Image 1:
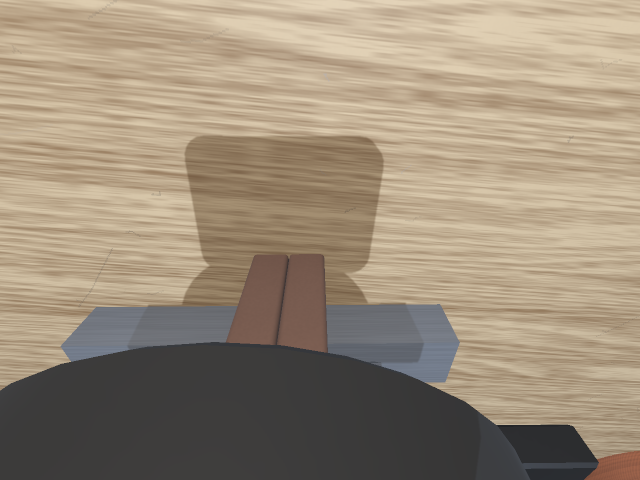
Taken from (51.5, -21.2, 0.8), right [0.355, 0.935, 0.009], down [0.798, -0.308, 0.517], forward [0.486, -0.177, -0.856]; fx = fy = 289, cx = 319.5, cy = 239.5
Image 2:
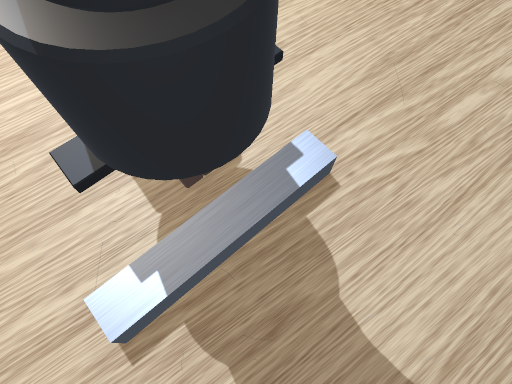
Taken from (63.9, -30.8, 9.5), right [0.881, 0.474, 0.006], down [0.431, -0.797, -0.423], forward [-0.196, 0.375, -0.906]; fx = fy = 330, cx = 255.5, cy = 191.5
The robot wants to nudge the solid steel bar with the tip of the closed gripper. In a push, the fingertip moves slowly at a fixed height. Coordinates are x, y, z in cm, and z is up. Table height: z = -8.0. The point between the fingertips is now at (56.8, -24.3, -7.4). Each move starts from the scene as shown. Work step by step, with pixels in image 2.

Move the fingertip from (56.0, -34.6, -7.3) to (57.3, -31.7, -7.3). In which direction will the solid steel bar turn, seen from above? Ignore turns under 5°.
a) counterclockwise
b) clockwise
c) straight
Center of mass: (224, 227)
Path: (64, 335) to (127, 292)
Looking along the push, its line passes 0.1 cm left of the center of mass.
That leaves almost no lever to turn it.
Answer: c

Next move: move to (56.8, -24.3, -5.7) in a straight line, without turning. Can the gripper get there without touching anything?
Path of the gripper's tip: (199, 171) to (194, 157)
Height above the table: 0.6 cm to 2.3 cm
Nothing is in the way.
Answer: Yes

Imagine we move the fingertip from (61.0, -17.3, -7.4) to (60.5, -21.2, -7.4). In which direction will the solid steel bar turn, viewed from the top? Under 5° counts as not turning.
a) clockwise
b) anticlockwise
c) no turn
Center of mass: (224, 227)
Path: (314, 114) to (279, 157)
Looking along the push, its line passes 0.1 cm right of the center of mass.
That leaves almost no lever to turn it.
Answer: c

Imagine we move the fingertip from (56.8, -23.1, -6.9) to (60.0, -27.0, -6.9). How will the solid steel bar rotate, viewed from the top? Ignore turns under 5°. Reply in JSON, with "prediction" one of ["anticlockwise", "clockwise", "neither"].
Center of mass: (224, 227)
Path: (209, 152) to (222, 234)
Looking along the push, its line passes 0.1 cm right of the center of mass.
That leaves almost no lever to turn it.
Answer: {"prediction": "neither"}

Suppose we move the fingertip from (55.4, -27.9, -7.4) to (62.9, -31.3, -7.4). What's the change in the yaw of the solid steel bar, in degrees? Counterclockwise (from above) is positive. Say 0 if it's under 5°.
Center of mass: (224, 227)
Path: (142, 214) to (230, 343)
Looking along the push, its line passes 3.1 cm right of the center of mass.
Pushing on the right turns it counterclockwise.
Answer: 44

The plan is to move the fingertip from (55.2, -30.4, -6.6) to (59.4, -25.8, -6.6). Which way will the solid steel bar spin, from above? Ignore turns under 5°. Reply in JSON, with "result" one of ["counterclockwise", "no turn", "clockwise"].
Center of mass: (224, 227)
Path: (104, 246) to (224, 208)
Looking along the push, its line passes 0.8 cm left of the center of mass.
The fingertip meets that side 68° from head-on, so it slides along it, and the force ends up near the center of mass.
Answer: {"result": "no turn"}

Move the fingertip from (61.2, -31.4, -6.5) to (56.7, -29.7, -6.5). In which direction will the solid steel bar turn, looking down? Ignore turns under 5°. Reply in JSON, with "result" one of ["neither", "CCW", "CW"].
Center of mass: (224, 227)
Path: (194, 326) to (136, 248)
Looking along the push, its line passes 4.1 cm left of the center of mass.
Pushing on the left turns it clockwise.
Answer: {"result": "CW"}

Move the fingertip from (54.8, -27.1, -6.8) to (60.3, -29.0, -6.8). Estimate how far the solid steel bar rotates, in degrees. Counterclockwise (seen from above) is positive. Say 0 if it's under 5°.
Center of mass: (224, 227)
Path: (138, 191) to (205, 271)
Looking along the push, its line passes 2.2 cm right of the center of mass.
Pushing on the right turns it counterclockwise.
Answer: 23
